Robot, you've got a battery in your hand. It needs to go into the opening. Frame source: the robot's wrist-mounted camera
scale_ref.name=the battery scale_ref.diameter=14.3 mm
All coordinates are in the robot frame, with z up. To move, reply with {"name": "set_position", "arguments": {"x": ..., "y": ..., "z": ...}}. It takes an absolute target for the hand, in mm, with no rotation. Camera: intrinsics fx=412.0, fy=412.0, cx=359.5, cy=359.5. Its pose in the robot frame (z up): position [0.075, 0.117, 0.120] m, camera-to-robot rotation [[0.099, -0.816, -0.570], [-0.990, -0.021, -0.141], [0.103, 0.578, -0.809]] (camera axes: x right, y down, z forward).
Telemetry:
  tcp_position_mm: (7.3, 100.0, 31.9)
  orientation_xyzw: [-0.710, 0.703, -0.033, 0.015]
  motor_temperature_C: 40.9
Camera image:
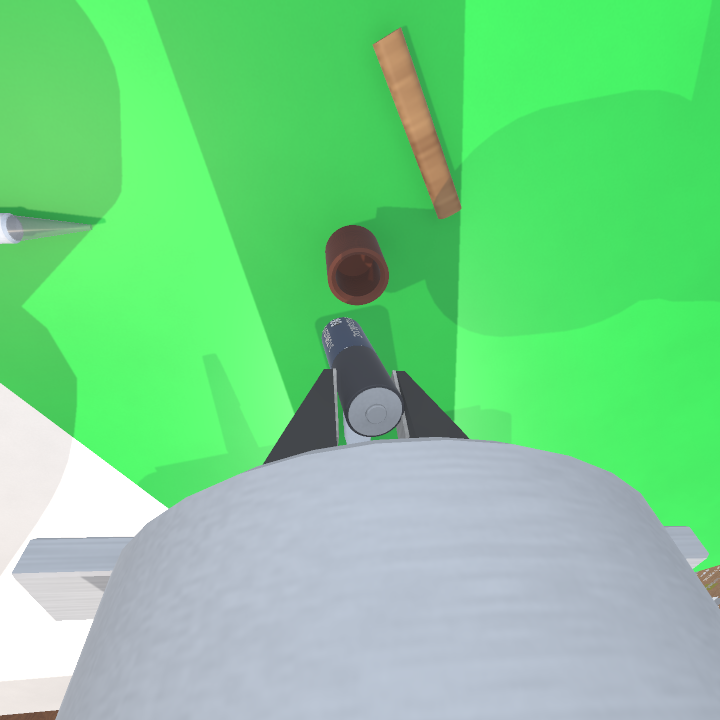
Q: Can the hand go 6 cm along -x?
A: {"name": "set_position", "arguments": {"x": -52.7, "y": 100.0, "z": 31.9}}
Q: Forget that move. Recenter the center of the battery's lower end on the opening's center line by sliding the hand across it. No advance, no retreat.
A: {"name": "set_position", "arguments": {"x": 23.7, "y": 94.8, "z": 31.9}}
